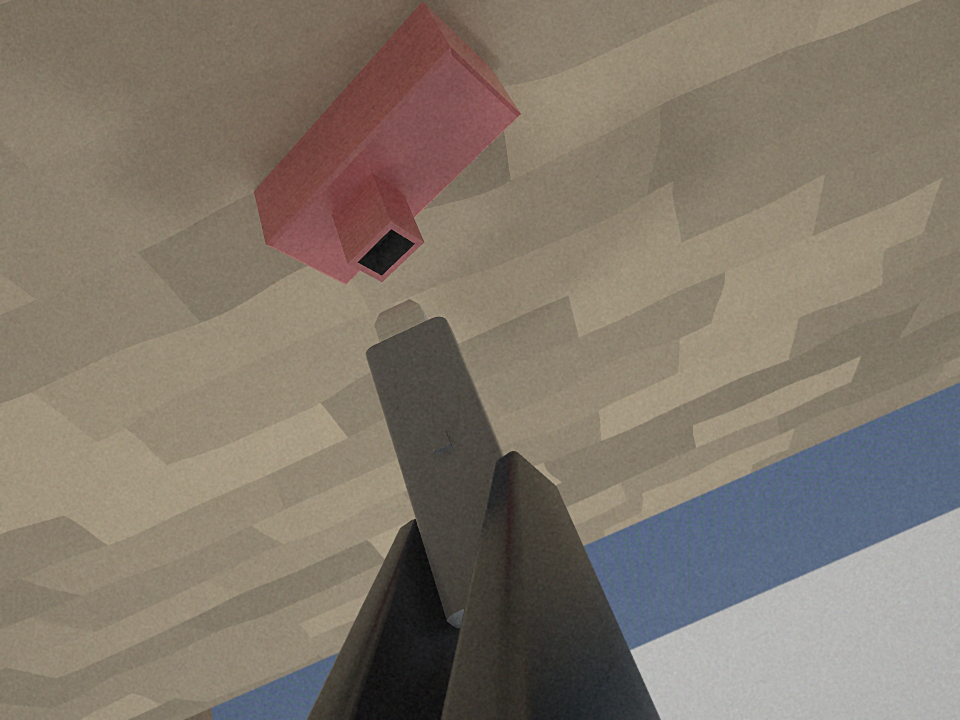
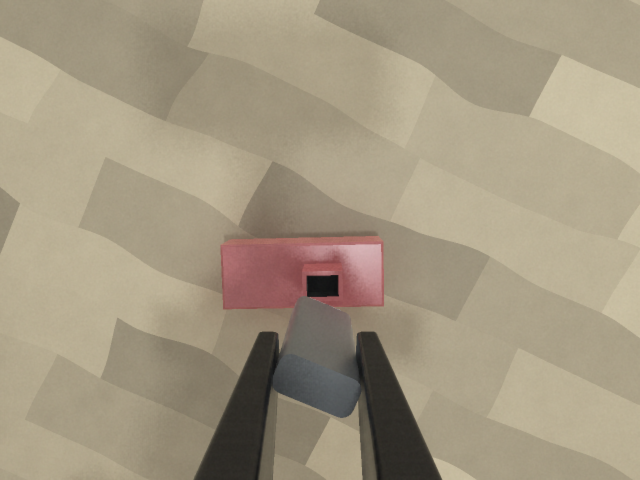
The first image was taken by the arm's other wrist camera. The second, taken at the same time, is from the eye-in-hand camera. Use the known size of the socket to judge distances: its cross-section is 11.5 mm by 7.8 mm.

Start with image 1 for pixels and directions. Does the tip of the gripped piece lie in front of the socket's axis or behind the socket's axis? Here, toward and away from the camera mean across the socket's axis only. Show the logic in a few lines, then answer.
Tip at (398, 312), socket at (386, 253)
Gap along the axis ≈ 21.2 mm
Pushed straight in, it lands at (374, 245)
Its miss has a component of 10.6 px toward the viewer
Scale that way ≈ 3.27 px/mm
Offset = 10.6 / 3.27 = 3.2 mm
Final answer: In front
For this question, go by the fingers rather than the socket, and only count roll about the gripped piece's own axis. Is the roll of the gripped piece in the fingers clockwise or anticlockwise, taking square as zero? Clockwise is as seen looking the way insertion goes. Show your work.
Across its tip, its midline runs from (383, 319) to (413, 305)
Square in the fingers, that would run from (387, 322) to (409, 302)
So it's rolled about 23° clockwise
Final answer: Clockwise
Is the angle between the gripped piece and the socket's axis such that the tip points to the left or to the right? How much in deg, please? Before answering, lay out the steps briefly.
Tip at (398, 312)
50 mm back along its center line: (474, 522)
If it were straight, that would be at (474, 522)
The difference has a component of 0.0 px to the left
At about 6.0 px/mm, that's 0.0 / 6.0 = 0.0 mm
Its back end leans asin(0.0 / 50) = 0° that way
Final answer: 0°
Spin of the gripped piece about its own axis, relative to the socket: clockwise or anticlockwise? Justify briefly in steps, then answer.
Across its tip, its midline runs from (383, 319) to (413, 305)
Matched to the socket, that would run from (387, 322) to (409, 301)
So it's rolled about 24° clockwise
Final answer: Clockwise
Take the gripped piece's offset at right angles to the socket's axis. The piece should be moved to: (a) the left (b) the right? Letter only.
b
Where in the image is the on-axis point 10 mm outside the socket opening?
(397, 282)
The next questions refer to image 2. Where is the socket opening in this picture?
(322, 286)
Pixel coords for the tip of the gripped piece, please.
(321, 310)
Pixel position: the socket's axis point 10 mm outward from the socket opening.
(322, 291)
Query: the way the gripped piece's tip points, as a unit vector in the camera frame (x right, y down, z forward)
[0.02, -0.11, 0.99]
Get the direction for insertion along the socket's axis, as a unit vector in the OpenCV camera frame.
[0.02, -0.11, 0.99]
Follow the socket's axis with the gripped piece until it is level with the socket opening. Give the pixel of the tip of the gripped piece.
(322, 296)
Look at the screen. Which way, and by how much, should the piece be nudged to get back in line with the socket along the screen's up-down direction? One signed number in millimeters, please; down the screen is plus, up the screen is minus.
-3.8 mm
